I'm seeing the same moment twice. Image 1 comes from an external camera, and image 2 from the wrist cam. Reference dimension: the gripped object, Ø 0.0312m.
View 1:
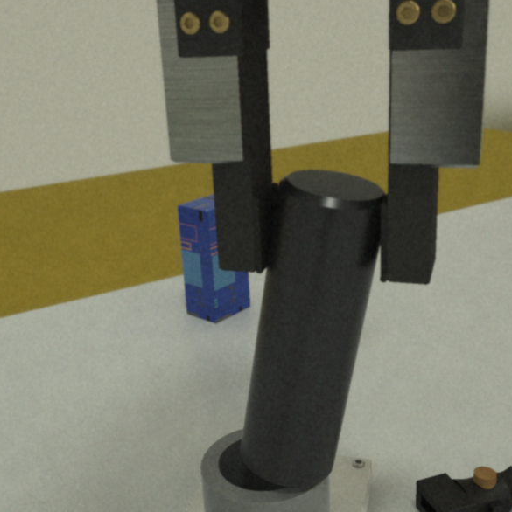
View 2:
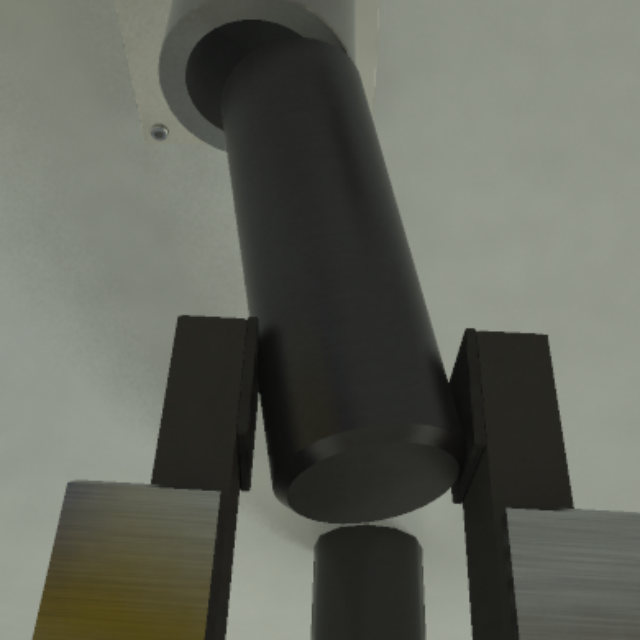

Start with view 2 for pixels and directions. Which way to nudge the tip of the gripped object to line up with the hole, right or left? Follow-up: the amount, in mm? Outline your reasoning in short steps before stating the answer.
Tip at (290, 94), hole at (256, 83)
Gap along the axis ≈ 2.7 mm
Pushed straight in, it lands at (291, 87)
Its miss has a component of 35.6 px right
Scale that way ≈ 4.52 px/mm
Offset = 35.6 / 4.52 = 7.9 mm
Answer: left, 7.9 mm
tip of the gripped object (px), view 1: (286, 458)
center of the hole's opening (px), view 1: (264, 461)
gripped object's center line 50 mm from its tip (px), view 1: (309, 327)
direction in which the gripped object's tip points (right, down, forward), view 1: [-0.12, 0.92, 0.38]
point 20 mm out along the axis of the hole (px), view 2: (248, 144)
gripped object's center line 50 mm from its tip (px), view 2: (326, 265)
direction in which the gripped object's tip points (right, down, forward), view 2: [-0.12, -0.81, 0.57]
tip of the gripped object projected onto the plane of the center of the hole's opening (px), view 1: (286, 465)
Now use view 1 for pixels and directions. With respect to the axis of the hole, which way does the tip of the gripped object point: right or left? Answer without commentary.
left
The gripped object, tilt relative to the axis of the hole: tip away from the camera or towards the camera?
away
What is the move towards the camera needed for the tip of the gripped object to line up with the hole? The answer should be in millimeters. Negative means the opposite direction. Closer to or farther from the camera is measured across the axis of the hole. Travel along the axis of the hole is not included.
-3.0
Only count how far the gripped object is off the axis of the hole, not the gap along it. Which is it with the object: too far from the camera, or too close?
Too close to the camera, 3.0 mm.
